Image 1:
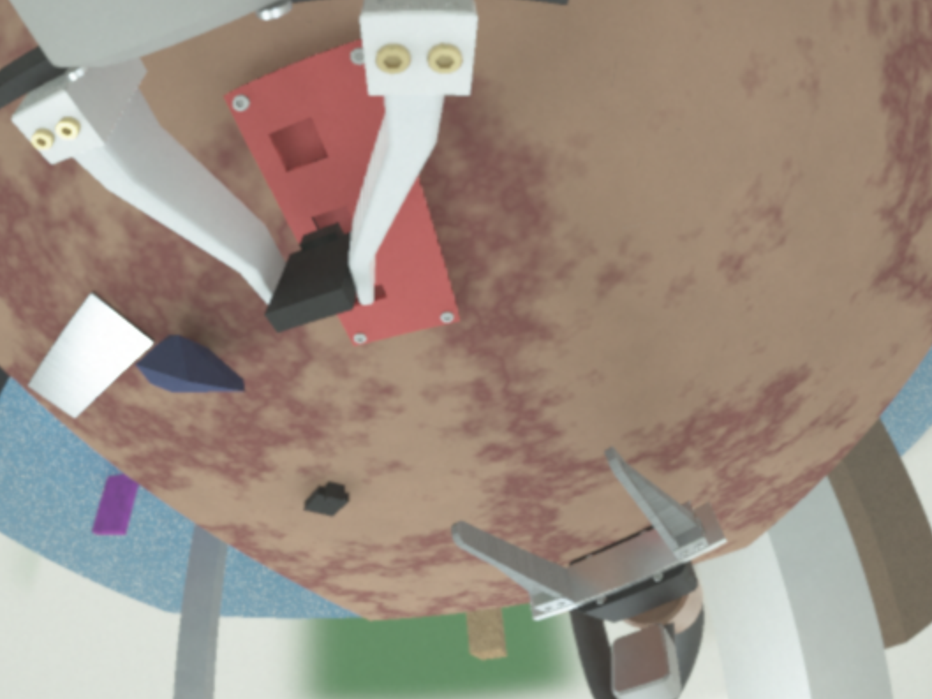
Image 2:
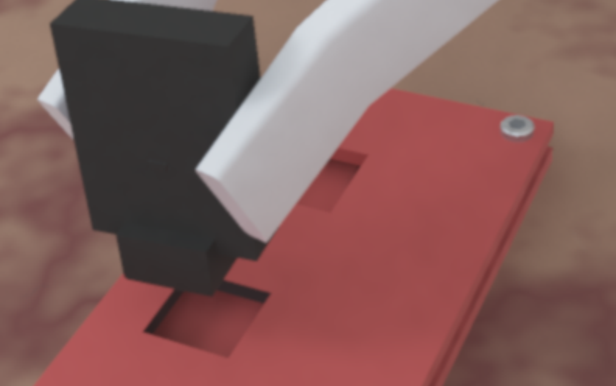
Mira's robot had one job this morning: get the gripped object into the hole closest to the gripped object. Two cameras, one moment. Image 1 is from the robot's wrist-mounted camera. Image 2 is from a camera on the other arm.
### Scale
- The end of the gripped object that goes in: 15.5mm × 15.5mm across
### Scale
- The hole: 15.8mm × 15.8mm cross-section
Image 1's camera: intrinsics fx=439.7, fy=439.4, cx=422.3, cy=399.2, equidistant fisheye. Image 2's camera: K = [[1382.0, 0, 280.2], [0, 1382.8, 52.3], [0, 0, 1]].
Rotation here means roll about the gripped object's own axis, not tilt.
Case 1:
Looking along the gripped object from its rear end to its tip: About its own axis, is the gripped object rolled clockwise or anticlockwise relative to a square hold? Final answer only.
anticlockwise
